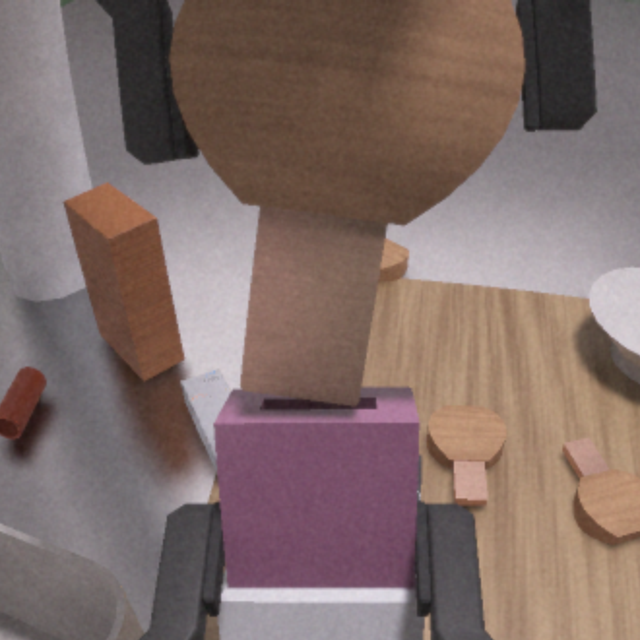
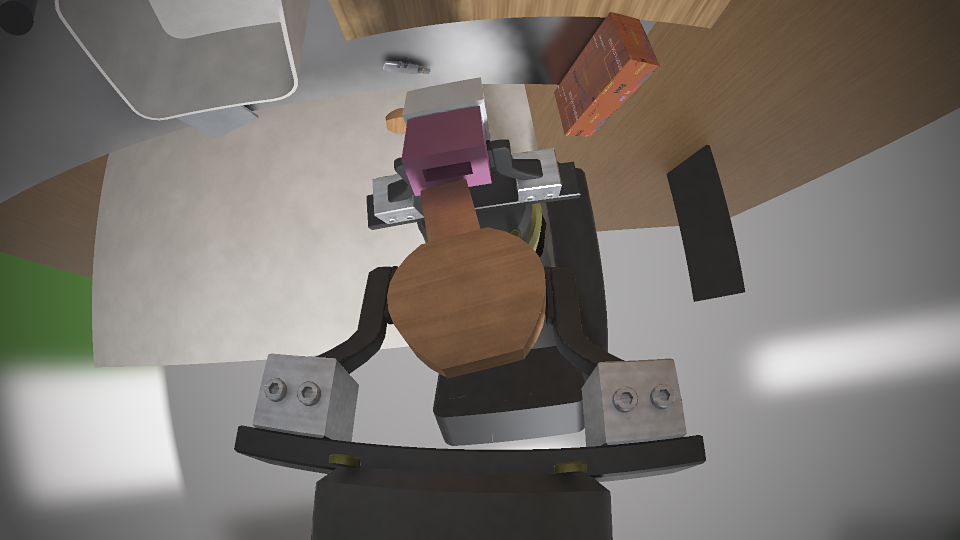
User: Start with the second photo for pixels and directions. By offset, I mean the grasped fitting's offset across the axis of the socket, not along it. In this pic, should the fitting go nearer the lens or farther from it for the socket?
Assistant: Nearer

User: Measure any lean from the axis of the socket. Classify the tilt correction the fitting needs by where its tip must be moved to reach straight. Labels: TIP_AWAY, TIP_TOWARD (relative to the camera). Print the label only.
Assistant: TIP_TOWARD

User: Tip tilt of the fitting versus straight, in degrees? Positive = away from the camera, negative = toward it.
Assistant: +2°

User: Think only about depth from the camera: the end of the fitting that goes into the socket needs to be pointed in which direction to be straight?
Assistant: Toward the camera

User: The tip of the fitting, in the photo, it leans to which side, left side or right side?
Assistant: left

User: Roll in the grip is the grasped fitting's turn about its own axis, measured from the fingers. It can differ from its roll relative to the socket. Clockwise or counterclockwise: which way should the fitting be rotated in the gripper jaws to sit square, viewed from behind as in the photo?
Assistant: Clockwise

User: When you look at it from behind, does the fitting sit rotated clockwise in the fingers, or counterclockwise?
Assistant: counterclockwise

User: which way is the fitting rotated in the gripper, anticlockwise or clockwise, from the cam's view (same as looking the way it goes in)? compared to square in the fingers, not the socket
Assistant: anticlockwise

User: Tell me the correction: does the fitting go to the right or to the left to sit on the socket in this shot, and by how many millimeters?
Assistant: To the right, 0.9 millimeters

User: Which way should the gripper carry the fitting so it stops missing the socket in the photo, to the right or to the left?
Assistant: It should carry it to the right.

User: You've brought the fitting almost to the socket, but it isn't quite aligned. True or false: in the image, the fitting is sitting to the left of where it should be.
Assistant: True
